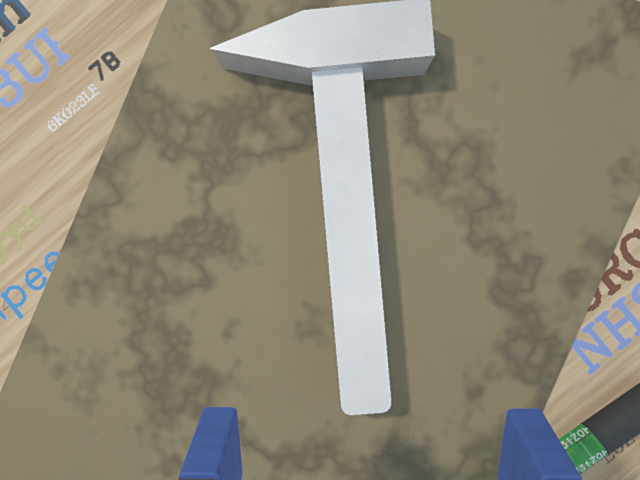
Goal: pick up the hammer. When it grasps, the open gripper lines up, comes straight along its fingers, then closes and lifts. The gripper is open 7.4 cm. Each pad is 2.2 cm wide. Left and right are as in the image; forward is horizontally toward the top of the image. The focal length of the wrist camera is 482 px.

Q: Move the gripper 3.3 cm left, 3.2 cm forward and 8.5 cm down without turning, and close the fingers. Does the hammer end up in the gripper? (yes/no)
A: no
